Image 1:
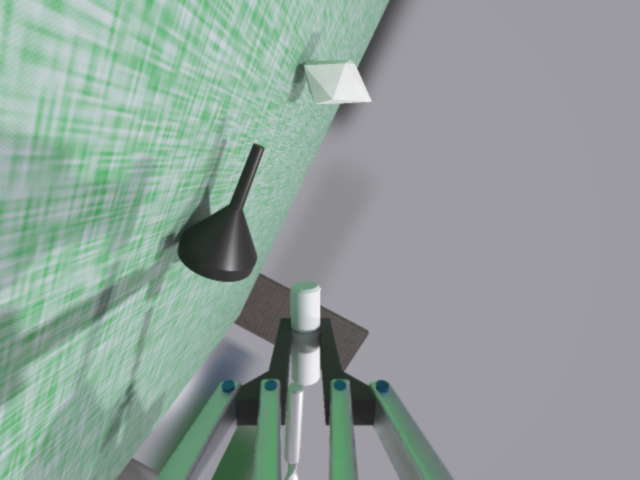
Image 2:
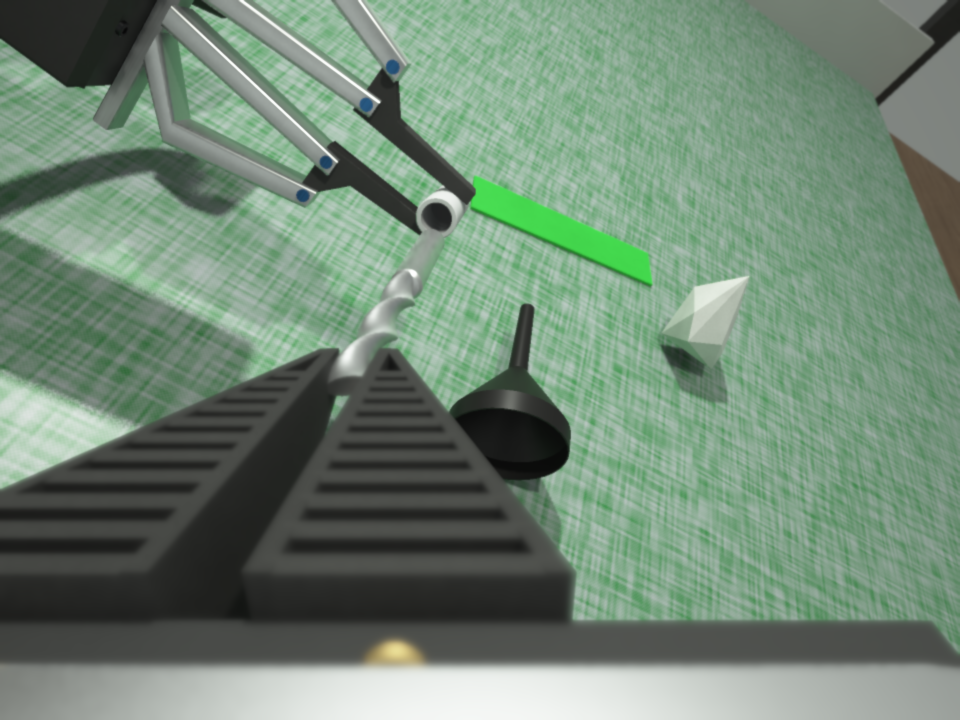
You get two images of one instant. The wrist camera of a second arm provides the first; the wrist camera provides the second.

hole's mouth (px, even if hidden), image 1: [305, 376]
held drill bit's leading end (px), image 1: [295, 386]
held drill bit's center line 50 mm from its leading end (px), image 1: [291, 461]
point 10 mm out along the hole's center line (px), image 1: [305, 393]
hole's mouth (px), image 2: [436, 218]
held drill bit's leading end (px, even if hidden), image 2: [432, 241]
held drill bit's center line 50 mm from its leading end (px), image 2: [403, 289]
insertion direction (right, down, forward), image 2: [0.07, -0.36, 0.93]
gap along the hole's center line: 8.8 mm
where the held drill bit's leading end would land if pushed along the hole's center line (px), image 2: [435, 236]
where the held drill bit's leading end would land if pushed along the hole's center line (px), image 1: [295, 371]
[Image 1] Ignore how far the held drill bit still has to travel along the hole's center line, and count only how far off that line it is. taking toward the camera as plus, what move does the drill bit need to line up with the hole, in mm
+3.7 mm
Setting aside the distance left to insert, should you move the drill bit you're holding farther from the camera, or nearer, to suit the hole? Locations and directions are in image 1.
Nearer
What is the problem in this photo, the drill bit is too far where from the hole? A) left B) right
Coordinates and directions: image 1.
A
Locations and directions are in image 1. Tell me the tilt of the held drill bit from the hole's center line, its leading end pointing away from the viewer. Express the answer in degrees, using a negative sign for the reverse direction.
-2
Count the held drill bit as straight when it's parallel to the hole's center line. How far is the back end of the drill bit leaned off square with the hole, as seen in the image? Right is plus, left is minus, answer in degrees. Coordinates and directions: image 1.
-3°
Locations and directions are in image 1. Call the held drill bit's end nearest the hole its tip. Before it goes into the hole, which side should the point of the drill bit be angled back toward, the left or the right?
It should be angled back toward the left.
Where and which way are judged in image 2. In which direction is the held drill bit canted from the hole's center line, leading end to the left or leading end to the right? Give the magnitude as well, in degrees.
0°
